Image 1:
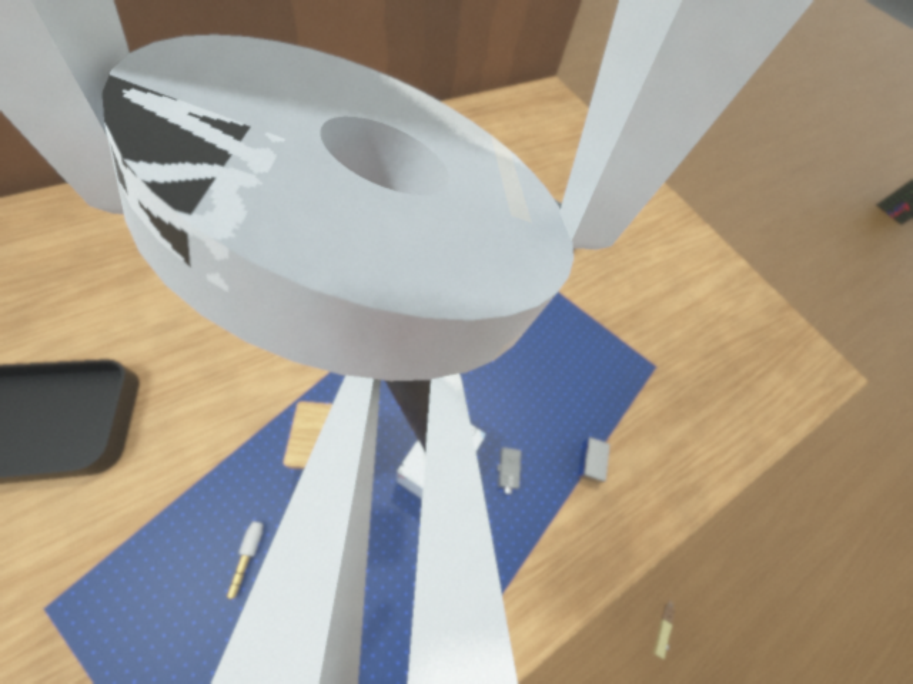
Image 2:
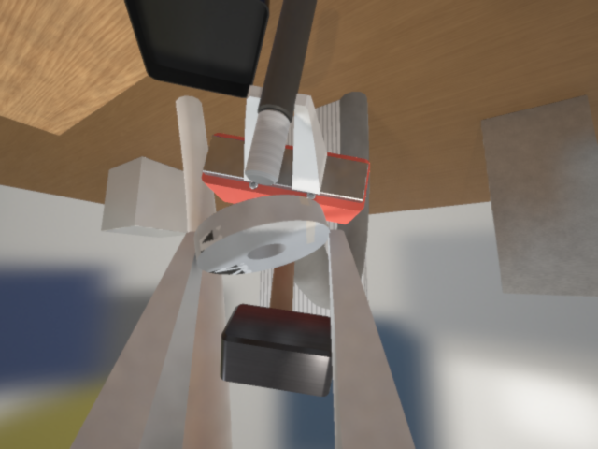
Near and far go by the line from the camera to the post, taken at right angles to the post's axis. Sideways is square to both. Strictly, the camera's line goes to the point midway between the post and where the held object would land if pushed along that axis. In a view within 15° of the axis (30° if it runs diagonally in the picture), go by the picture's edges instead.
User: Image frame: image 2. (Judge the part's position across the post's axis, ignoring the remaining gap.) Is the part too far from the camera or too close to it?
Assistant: Too far from the camera, by 2.8 mm.

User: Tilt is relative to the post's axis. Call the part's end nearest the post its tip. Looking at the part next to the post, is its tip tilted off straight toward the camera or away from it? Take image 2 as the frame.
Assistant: Its tip is tilted off away from the camera.

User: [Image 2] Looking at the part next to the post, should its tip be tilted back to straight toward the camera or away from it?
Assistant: Its tip should be tilted back toward the camera.

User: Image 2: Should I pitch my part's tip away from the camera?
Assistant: No.

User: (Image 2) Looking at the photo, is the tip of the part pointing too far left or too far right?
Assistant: It's pointing too far left.

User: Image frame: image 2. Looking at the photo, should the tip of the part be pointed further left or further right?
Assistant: It should be pointed further right.

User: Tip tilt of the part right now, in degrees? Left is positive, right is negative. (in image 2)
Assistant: +23°

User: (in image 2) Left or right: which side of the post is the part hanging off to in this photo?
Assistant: right

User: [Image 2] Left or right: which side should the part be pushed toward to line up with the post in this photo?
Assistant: left
